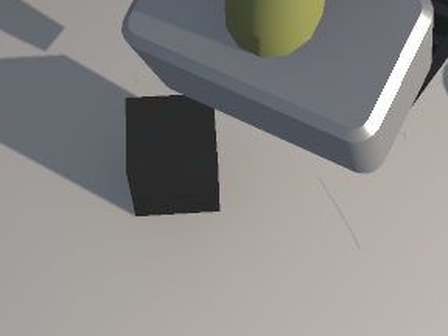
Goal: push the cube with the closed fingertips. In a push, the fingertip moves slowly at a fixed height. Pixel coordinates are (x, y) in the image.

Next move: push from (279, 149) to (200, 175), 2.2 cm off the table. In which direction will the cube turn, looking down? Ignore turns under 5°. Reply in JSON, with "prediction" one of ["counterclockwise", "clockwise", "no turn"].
{"prediction": "clockwise"}
